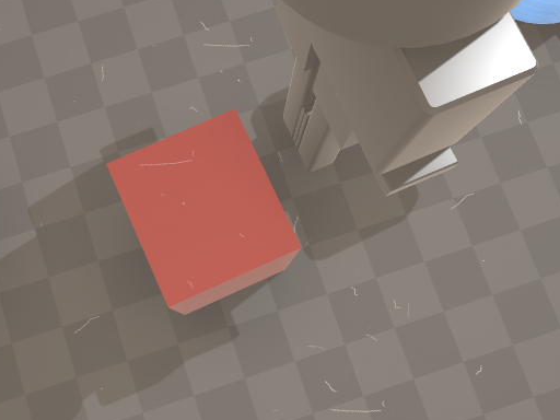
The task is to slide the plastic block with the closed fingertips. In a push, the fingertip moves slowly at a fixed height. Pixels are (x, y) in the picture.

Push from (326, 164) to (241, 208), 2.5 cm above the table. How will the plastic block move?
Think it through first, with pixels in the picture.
In the picture, it goes mostly left.
The center of mass is at (207, 223).
The push's line passes through the center of mass.
Pushing left, through the center of mass, slides it with almost no turn.
Answer: It slides along with almost no turn.
